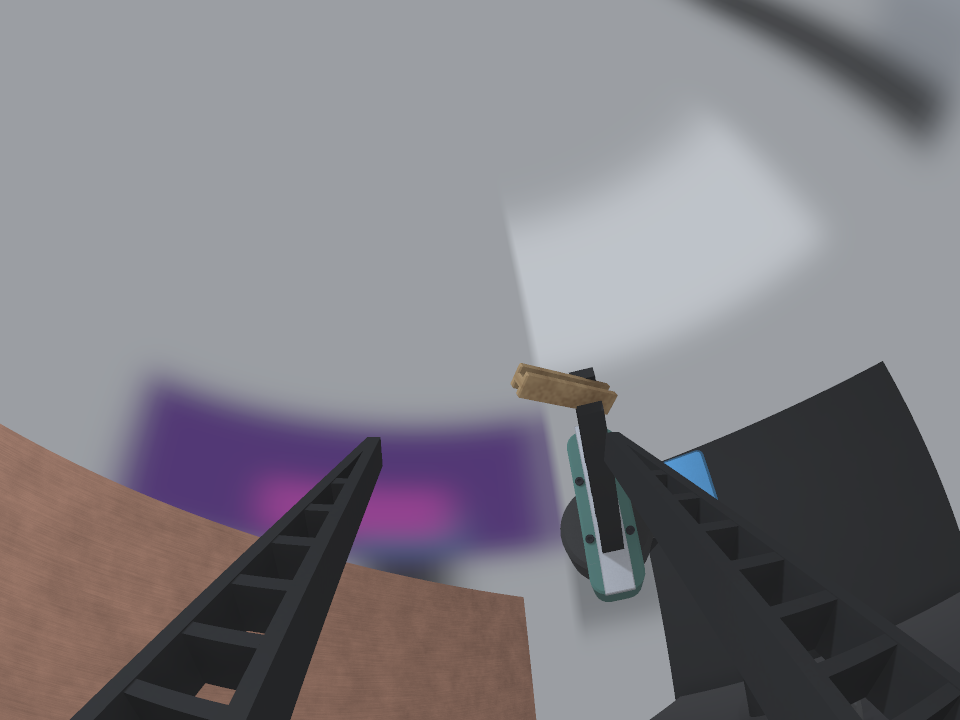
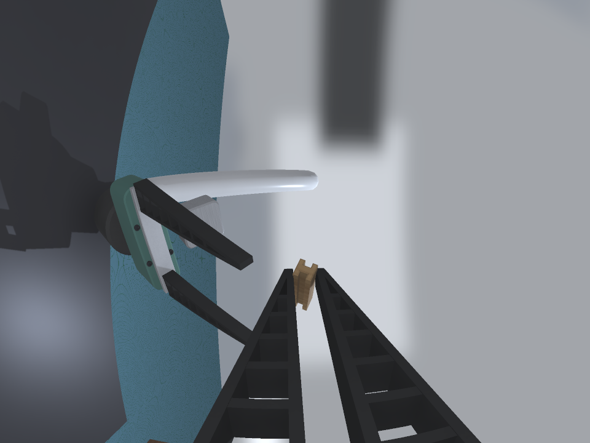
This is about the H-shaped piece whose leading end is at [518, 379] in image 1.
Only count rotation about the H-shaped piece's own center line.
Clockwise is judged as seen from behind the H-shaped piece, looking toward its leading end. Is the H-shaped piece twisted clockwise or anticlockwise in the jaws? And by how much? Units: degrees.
25° clockwise
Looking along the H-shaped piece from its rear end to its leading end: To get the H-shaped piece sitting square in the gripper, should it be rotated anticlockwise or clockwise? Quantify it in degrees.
25° anticlockwise
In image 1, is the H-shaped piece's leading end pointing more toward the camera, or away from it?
toward
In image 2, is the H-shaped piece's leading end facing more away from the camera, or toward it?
away
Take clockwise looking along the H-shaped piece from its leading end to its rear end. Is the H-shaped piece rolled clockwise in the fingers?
no
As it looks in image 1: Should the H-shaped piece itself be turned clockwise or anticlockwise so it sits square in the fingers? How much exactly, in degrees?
25° clockwise
